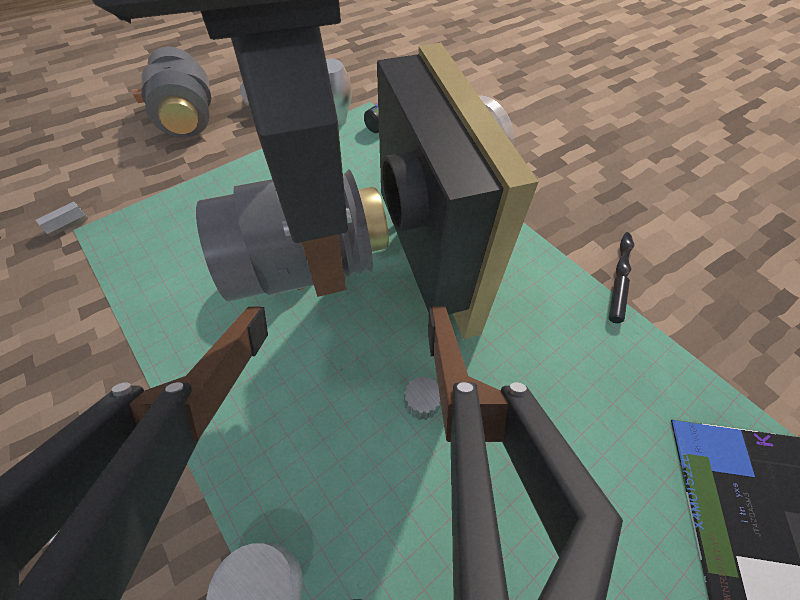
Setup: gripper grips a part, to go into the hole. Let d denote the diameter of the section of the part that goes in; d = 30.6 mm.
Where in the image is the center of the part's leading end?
(380, 217)

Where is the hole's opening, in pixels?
(391, 194)

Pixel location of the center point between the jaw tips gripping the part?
(318, 241)

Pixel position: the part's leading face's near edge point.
(386, 217)

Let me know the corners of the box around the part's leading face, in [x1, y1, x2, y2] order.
[373, 187, 388, 246]

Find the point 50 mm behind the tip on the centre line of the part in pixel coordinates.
(278, 239)

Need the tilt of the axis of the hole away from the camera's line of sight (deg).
78°

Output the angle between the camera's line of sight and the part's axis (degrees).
80°

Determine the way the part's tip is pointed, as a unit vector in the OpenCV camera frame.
[0.96, -0.23, 0.17]

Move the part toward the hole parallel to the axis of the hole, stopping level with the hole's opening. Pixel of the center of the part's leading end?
(396, 214)

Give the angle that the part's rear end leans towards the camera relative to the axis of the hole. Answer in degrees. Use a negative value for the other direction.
0

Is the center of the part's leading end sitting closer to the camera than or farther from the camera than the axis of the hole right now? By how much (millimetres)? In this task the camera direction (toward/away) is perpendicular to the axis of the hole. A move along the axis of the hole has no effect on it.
Unclear from this view: probably between 9.0 mm closer and 1.0 mm farther. I'd look again from closer, or from another side.

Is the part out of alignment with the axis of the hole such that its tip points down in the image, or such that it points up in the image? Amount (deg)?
0°
